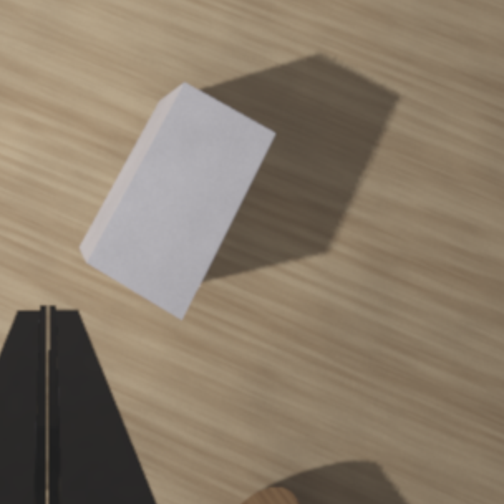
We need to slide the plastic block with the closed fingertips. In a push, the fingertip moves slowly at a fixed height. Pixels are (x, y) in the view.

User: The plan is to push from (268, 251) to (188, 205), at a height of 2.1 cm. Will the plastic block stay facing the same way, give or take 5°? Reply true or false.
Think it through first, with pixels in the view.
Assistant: In the view, it goes mostly left.
The center of mass is at (169, 195).
The push's line passes through the center of mass.
Pushing left, through the center of mass, slides it with almost no turn.
Answer: true
